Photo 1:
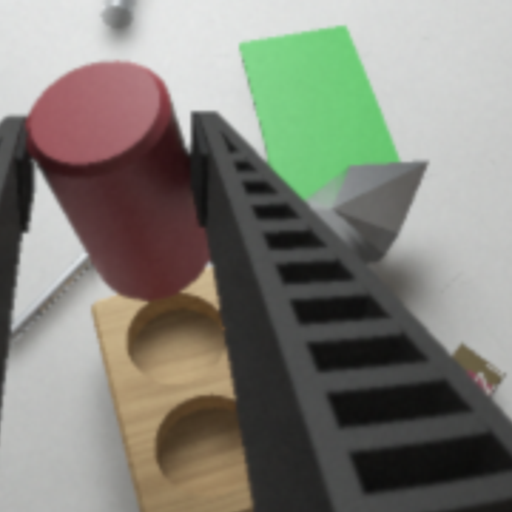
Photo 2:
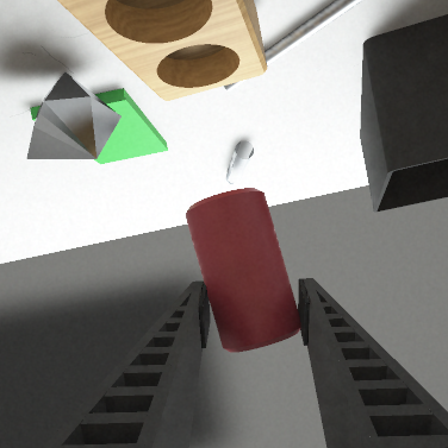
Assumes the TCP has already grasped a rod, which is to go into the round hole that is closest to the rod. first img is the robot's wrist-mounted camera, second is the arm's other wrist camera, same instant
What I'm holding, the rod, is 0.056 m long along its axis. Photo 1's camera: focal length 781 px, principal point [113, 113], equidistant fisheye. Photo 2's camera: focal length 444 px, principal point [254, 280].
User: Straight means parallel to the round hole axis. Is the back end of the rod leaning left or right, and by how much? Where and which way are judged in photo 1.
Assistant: Left, 5°

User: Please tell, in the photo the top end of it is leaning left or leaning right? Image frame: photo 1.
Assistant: left

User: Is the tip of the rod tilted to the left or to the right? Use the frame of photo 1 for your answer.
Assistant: The tip is tilted to the right.
